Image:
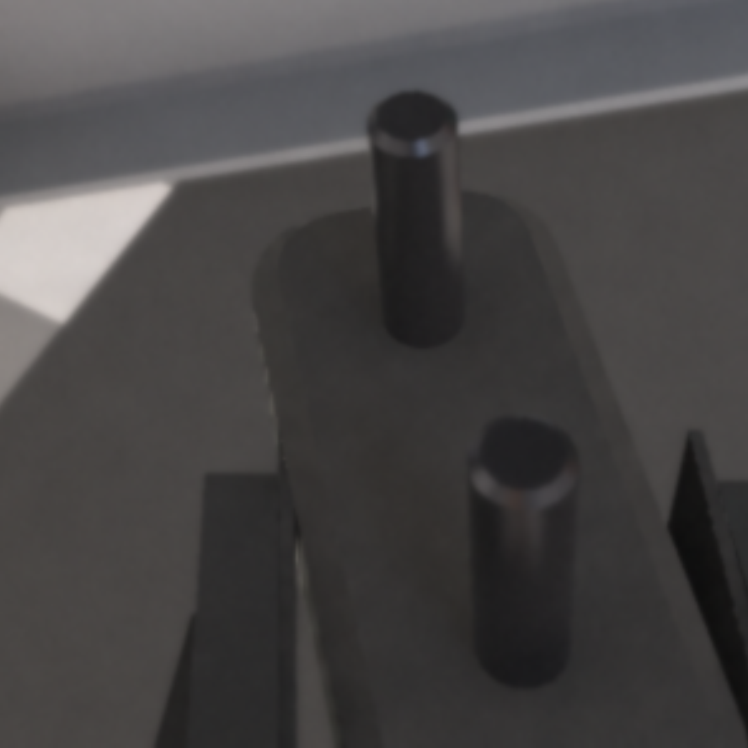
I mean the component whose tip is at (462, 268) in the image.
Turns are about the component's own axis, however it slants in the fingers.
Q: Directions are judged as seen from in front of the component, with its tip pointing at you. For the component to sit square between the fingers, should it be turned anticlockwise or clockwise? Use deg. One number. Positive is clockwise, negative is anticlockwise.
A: 10
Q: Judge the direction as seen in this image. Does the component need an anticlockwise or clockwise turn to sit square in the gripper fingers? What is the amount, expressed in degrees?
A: Clockwise, 10 degrees
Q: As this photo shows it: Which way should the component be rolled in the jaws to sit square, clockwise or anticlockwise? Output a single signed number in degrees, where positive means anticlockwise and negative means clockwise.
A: -10
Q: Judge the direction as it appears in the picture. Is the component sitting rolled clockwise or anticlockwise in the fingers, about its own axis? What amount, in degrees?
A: Anticlockwise, 10 degrees
